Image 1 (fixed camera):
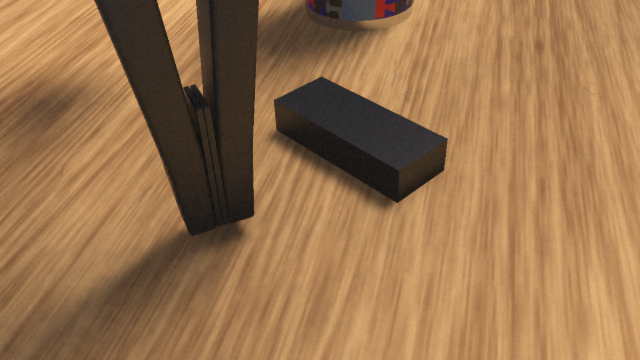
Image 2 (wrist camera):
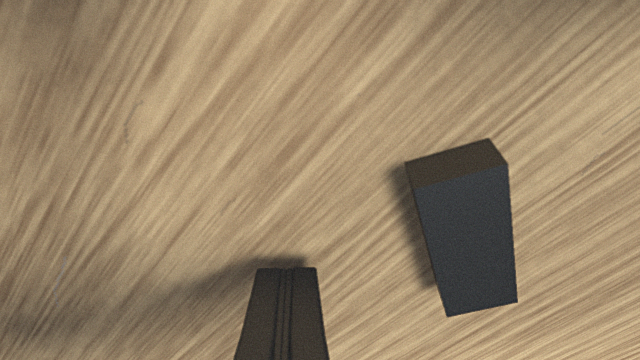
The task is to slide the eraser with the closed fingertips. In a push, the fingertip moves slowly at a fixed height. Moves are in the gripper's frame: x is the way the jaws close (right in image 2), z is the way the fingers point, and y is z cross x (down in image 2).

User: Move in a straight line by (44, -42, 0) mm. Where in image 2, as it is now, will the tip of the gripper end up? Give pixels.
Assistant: (448, 170)

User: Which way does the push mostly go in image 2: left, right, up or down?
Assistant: right

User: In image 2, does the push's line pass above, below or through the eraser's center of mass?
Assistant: Above it

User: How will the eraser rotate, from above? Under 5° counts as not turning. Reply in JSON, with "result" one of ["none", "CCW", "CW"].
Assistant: {"result": "CW"}

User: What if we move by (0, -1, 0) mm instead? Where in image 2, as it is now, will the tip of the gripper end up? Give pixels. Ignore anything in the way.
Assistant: (287, 279)

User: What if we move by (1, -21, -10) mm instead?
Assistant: (285, 258)
